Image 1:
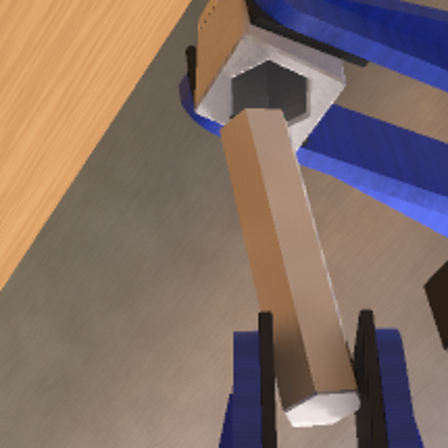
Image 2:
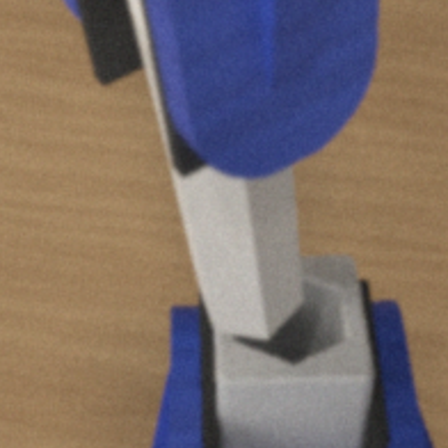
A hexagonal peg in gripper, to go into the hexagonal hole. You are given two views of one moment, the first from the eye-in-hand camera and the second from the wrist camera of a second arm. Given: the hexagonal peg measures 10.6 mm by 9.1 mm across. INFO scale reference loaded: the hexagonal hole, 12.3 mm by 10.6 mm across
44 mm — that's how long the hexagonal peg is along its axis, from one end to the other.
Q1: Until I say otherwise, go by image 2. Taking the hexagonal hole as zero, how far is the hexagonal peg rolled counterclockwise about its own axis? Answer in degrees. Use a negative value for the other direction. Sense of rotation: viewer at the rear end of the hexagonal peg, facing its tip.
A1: +15

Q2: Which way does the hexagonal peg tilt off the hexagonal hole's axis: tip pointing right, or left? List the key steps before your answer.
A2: Tip at (251,295)
20 mm back along its center line: (233,187)
If it were straight, that would be at (253,140)
The difference has a component of 17.6 px left
At about 11.62 px/mm, that's 17.6 / 11.62 = 1.5 mm
Its rear end leans asin(1.5 / 20) = 4° that way, so its tip points right
Final answer: right

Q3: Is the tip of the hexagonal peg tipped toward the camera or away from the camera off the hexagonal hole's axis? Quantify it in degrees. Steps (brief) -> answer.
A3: If it were straight, the hexagonal peg would be seen about 42° from end-on
It's seen about 27° from end-on
Its rear end leans 42 - 27 = 15° toward the camera, so its tip points away from the camera
Final answer: away, 15°

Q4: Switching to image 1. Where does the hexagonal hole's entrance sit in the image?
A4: (269,98)

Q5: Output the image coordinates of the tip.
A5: (254,128)

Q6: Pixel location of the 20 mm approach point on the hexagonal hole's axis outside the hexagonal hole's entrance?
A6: (273,192)

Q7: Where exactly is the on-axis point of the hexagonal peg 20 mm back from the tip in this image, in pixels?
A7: (283,245)

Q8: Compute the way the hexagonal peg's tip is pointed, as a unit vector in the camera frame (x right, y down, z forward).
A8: [-0.20, -0.82, 0.54]

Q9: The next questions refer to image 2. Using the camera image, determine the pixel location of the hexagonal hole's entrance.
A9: (289,313)

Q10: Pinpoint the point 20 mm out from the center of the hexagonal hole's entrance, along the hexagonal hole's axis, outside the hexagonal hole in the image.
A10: (297,164)

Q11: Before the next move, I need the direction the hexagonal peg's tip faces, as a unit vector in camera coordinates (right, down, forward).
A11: [0.10, 0.53, 0.84]

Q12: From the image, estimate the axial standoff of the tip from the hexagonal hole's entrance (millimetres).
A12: 2.6 mm

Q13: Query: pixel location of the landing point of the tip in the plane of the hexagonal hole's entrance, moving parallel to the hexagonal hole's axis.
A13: (250,312)

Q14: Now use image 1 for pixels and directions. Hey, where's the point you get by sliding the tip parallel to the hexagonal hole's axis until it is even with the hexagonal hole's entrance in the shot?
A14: (254,117)

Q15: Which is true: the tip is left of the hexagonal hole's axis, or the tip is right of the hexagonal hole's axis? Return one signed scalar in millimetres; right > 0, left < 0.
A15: -2.2
